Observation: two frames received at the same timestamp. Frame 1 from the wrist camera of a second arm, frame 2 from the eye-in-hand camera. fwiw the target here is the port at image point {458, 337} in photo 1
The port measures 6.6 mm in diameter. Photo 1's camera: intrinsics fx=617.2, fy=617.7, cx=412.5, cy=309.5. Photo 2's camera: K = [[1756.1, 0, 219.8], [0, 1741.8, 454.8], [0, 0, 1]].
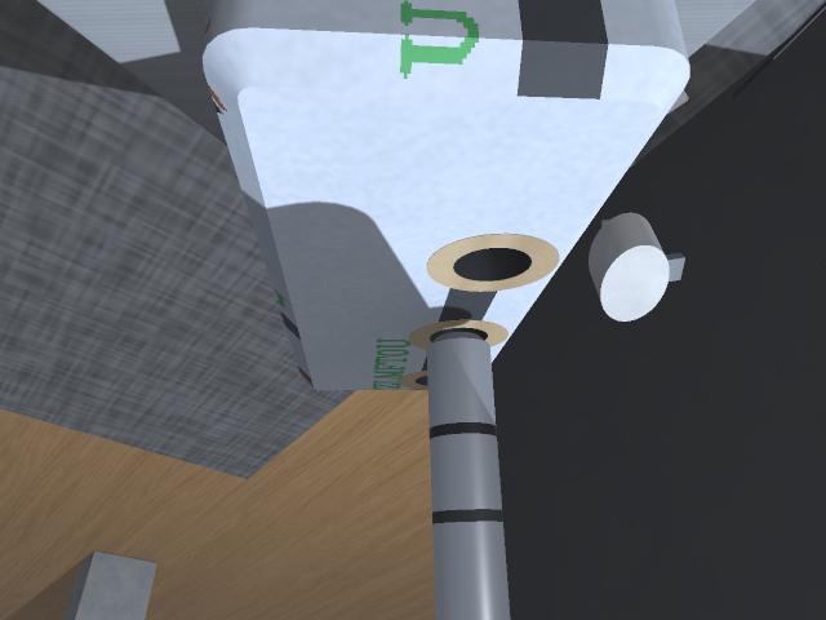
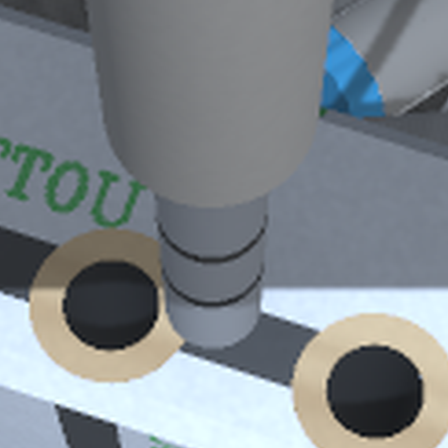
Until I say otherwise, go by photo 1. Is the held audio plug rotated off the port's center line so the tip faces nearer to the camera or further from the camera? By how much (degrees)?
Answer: 0°
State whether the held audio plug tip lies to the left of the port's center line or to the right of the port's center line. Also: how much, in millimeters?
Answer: left, 0.1 mm
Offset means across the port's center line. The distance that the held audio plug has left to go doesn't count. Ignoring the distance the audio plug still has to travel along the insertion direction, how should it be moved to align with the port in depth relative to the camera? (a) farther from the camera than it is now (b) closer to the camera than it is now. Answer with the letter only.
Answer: a
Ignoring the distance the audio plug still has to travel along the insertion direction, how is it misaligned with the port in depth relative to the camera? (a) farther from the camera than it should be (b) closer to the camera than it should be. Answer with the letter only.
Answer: b
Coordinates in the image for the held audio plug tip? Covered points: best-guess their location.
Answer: (457, 339)
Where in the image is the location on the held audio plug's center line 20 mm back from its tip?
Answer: (469, 553)
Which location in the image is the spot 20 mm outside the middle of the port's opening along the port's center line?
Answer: (468, 525)
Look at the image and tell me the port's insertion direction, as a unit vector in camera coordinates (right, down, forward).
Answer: [-0.02, -0.93, 0.36]
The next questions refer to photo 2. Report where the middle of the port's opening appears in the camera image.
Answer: (111, 305)
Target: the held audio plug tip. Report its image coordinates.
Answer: (213, 307)
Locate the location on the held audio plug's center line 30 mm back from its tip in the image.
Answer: (210, 107)
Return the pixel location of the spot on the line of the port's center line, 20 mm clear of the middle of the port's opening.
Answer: (90, 188)
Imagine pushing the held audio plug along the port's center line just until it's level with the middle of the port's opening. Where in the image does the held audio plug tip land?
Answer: (213, 319)
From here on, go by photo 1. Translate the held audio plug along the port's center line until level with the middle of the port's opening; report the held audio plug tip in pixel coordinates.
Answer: (456, 315)
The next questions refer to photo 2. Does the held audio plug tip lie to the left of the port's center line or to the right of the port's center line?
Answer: right
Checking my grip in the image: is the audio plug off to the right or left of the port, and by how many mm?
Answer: Right, 6.7 mm
